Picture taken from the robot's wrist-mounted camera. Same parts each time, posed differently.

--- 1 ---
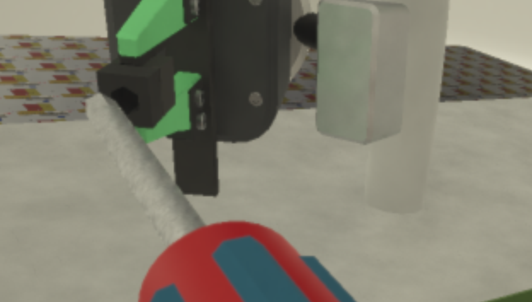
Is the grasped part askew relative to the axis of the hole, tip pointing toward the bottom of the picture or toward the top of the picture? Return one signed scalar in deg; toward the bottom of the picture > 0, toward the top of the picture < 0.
-4
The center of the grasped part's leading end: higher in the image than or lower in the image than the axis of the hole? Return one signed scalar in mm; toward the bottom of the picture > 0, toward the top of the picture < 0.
-2.0
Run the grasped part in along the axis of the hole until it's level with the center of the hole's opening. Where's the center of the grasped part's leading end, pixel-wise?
x=118, y=93
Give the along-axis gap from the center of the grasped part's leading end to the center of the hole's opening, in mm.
12.2 mm

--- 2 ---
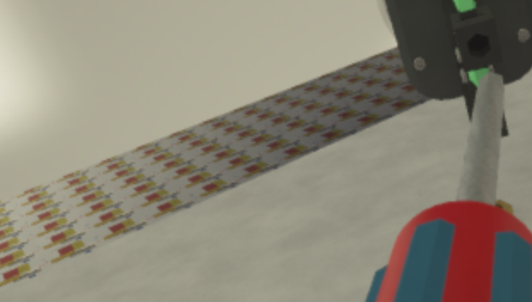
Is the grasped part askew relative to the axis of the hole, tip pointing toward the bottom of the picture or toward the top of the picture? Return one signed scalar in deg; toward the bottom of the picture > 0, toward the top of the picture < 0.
-2
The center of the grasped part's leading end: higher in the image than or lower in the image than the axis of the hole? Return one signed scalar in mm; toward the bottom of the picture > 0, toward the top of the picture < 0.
3.2
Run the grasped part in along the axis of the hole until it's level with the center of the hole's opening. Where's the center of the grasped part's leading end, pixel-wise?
x=481, y=57
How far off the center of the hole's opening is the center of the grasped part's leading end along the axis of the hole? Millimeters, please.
Unclear from nearly end-on: about 22 to 43 mm. A side view would help.
